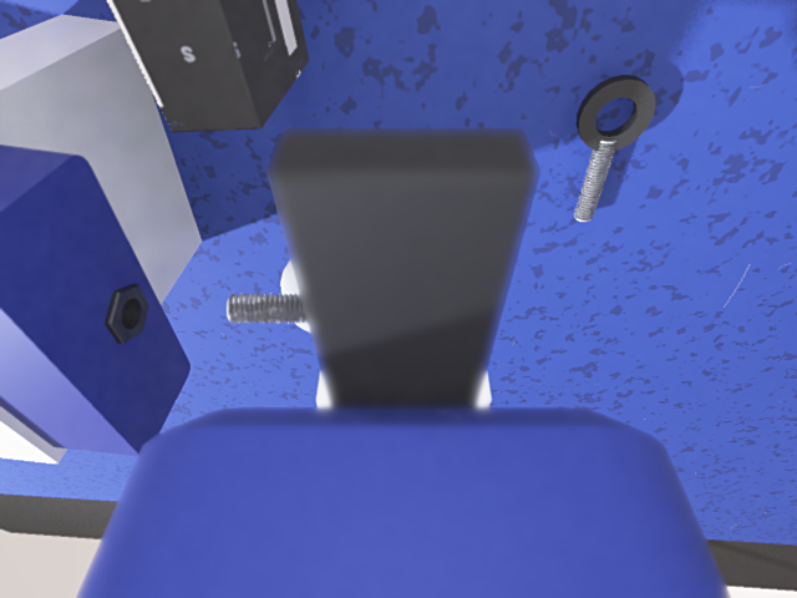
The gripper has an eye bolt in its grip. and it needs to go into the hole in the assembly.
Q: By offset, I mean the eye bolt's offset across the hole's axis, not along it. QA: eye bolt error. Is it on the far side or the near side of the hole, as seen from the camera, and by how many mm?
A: Near side, 6 mm
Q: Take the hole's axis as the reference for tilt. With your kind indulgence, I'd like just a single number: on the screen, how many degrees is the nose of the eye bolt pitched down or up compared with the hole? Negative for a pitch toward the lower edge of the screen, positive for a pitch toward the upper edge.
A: -7°
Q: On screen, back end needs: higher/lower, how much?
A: Lower, 7°
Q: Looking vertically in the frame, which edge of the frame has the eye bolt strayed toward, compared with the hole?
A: The top edge
